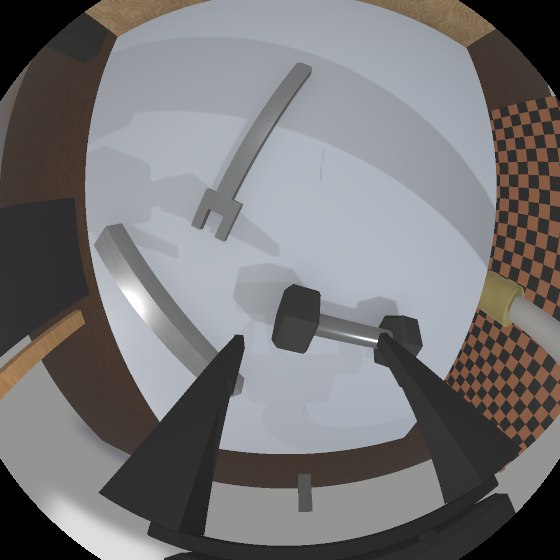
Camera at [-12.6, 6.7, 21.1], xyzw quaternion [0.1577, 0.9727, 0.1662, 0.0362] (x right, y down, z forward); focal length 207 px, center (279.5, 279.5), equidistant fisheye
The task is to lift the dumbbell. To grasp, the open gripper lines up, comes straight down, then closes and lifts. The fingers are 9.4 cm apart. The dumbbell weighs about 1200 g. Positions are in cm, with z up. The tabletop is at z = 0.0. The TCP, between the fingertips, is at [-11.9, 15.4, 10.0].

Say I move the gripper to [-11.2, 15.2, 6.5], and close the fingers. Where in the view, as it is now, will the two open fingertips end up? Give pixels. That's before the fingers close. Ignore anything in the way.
[242, 316] and [354, 317]

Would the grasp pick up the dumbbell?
No

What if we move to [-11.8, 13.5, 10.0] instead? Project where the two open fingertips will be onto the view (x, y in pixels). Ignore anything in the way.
[231, 318] and [374, 318]

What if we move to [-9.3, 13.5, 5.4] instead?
[217, 300] and [326, 301]

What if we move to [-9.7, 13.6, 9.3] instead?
[208, 322] and [342, 324]

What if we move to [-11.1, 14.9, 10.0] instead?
[230, 337] and [367, 337]

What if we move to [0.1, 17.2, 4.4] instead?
[166, 344] and [244, 352]

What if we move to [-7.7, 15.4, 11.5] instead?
[187, 365] and [325, 372]

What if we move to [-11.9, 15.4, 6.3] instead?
[251, 315] and [361, 315]

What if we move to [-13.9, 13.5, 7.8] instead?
[263, 296] and [387, 296]
